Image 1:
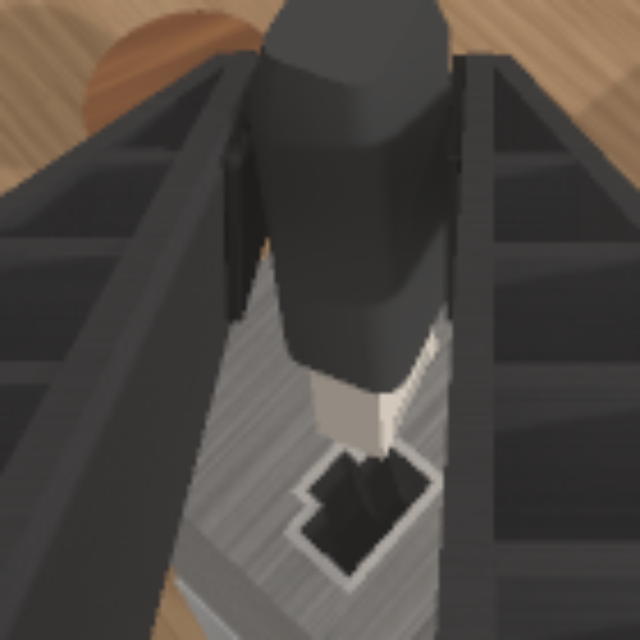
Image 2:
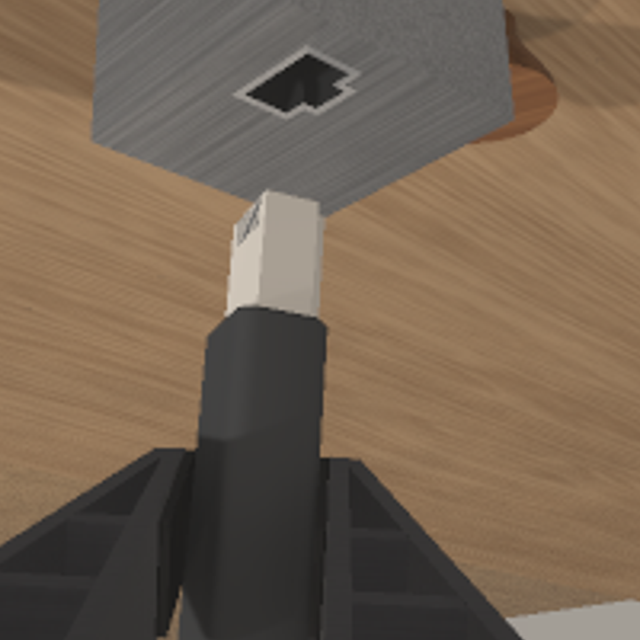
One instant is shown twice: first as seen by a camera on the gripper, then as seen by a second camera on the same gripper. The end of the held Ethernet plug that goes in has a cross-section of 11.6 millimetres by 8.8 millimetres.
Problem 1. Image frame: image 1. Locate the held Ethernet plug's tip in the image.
(378, 392)
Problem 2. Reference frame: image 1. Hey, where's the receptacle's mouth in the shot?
(366, 506)
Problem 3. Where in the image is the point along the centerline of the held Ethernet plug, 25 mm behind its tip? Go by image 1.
(366, 250)
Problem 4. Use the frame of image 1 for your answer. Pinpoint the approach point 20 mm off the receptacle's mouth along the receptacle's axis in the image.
(338, 419)
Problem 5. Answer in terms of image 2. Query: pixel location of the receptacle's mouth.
(296, 84)
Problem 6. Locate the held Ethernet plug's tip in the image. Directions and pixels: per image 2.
(275, 212)
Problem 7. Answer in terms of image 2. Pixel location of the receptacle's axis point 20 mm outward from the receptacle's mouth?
(299, 229)
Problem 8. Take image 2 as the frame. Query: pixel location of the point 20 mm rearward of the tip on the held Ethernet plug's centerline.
(263, 368)
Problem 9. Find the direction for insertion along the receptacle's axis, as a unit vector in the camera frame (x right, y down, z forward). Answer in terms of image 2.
[-0.03, -0.92, 0.40]
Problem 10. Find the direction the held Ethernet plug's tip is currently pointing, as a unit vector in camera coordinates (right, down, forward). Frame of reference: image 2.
[0.05, -0.93, 0.37]
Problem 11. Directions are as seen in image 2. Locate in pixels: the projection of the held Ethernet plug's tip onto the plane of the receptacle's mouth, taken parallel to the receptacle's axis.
(274, 103)
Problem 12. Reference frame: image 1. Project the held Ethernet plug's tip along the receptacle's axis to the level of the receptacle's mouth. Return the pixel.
(397, 460)
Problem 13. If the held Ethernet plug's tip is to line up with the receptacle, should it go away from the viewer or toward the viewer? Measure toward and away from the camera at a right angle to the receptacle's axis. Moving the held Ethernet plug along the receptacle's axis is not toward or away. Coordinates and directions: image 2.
Toward
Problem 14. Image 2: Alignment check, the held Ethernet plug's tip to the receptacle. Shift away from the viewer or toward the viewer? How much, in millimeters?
4.5 mm toward
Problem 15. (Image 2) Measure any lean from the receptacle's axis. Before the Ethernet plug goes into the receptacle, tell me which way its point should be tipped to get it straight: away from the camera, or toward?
Away
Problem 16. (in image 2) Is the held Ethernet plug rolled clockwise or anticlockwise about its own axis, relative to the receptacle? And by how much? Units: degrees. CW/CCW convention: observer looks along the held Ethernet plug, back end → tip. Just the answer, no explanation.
19 deg anticlockwise
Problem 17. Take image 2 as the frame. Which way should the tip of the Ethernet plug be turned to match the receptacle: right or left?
Left
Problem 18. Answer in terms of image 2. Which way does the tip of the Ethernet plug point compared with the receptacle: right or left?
Right
